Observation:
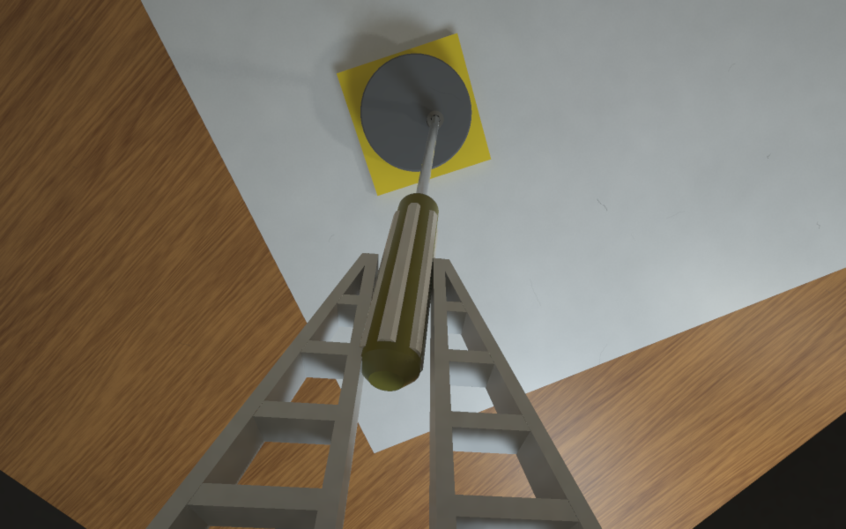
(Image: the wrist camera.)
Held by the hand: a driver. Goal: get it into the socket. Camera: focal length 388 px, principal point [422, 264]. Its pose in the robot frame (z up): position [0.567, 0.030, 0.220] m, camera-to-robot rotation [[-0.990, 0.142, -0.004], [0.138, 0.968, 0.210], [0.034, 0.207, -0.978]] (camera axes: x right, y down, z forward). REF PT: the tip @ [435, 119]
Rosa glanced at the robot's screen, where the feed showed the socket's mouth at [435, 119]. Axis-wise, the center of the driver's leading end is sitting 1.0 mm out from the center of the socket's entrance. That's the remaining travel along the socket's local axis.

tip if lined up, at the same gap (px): [435, 119]

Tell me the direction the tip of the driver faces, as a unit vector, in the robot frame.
[-0.19, -0.46, -0.87]
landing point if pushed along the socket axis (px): [435, 119]

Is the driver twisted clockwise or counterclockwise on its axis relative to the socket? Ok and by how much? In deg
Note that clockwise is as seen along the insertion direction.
Can't tell exactly from this view: somewhere between 47° clockwise and 19° clockwise. A closer look or another angle would help.

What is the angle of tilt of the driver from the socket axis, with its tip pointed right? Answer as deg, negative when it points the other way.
7

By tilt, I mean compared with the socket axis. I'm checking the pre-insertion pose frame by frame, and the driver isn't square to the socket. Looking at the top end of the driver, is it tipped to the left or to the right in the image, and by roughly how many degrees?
To the left, about 7°

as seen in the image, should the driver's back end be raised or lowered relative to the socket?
it should be raised.

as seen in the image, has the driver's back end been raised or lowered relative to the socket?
it's been lowered.
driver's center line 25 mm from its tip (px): [431, 140]
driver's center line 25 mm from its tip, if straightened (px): [439, 110]

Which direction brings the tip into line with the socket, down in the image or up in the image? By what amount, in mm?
0.1 mm up

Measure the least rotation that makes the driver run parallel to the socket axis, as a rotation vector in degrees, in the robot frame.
[27, -11, 0]
